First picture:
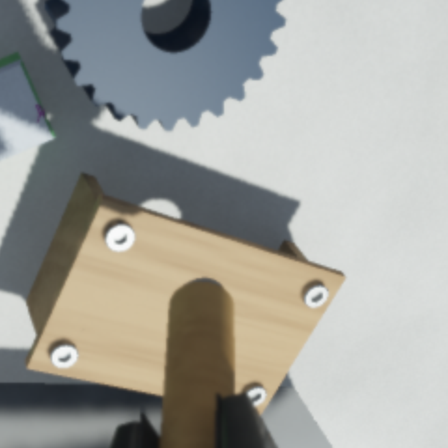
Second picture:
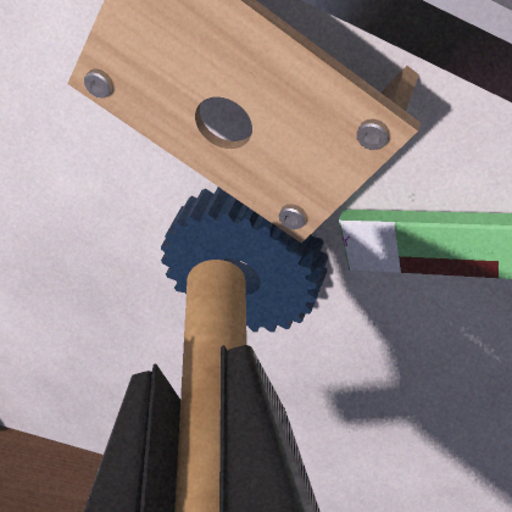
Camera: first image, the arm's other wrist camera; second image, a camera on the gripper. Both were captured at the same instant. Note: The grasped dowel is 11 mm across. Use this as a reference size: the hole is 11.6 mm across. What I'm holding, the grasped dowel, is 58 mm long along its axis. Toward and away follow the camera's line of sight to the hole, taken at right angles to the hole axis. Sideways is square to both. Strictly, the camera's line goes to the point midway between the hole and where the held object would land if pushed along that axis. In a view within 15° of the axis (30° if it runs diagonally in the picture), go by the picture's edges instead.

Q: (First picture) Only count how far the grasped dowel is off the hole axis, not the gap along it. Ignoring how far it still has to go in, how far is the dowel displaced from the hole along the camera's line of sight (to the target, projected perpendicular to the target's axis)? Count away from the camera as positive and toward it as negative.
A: -18.2 mm
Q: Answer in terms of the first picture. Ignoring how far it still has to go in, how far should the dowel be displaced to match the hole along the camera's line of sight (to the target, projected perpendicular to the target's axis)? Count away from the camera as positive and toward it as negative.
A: +18.2 mm
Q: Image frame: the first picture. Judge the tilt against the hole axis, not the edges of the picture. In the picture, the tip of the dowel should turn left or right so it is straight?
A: left
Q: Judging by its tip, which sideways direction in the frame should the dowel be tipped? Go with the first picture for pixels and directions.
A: Left
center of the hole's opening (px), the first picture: (198, 302)
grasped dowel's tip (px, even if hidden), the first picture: (201, 302)
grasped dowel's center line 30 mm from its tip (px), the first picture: (197, 439)
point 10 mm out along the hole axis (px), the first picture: (215, 330)
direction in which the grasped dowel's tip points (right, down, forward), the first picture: [0.01, -0.73, 0.69]
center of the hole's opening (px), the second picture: (223, 123)
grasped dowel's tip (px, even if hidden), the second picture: (216, 278)
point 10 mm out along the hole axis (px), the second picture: (204, 156)
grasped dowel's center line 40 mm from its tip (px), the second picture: (213, 452)
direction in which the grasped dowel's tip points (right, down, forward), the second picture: [0.01, -0.73, 0.69]
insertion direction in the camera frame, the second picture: [0.35, -0.75, 0.57]
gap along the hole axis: 23.3 mm
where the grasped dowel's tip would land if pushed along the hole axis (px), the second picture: (255, 198)
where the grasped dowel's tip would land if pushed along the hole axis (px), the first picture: (162, 235)
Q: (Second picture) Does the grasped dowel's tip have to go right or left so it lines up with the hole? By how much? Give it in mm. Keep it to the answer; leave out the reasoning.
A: left, 12.5 mm
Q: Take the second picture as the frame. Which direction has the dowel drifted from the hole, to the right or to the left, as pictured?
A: It has drifted to the right.
